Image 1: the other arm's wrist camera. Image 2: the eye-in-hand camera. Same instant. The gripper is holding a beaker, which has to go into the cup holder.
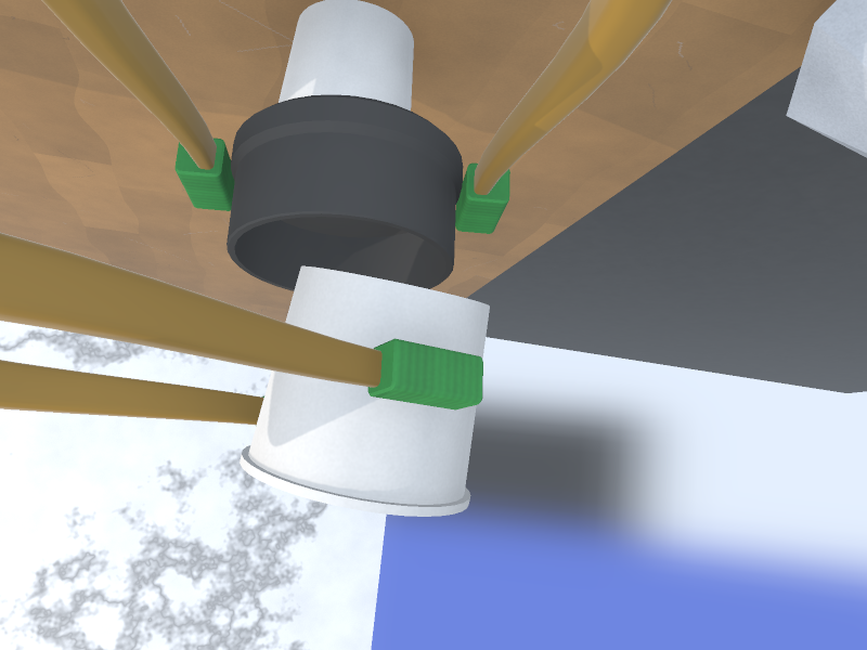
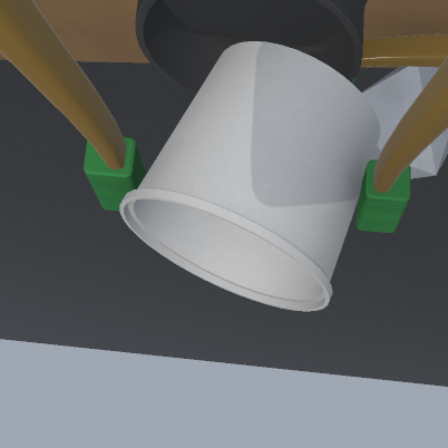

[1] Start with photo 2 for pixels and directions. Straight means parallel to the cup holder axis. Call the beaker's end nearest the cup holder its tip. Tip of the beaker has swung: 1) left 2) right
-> 2

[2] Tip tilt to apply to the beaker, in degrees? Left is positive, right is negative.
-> +19.4°

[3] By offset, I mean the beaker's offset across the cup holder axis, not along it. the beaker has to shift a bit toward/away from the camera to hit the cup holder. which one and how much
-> toward, 8 mm

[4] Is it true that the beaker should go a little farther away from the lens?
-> No

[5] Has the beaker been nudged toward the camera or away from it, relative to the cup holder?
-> Away from it

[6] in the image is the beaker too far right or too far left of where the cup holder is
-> too far right

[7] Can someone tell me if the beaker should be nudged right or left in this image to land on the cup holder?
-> It should be nudged left.
